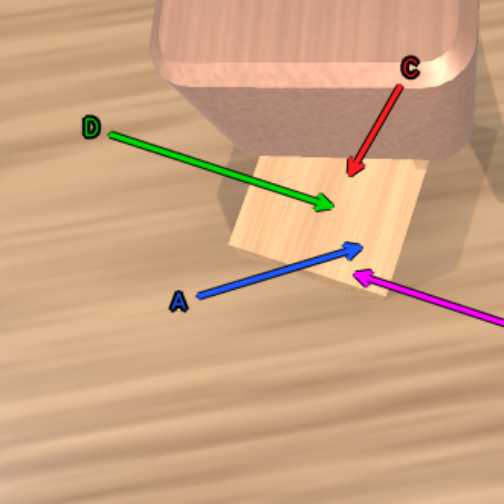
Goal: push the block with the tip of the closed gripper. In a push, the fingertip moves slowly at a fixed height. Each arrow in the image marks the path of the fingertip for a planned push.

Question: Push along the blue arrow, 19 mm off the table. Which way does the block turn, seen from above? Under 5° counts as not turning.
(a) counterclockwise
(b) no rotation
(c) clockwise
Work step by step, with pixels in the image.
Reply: The push goes from (199, 296) to (358, 247).
In the image, it goes mostly right.
The center of mass is at (333, 201). Projected to the push's height, it's at (333, 196).
The push's line passes below the center of mass.
Pushing right, below the center of mass, turns it counterclockwise.
Answer: a
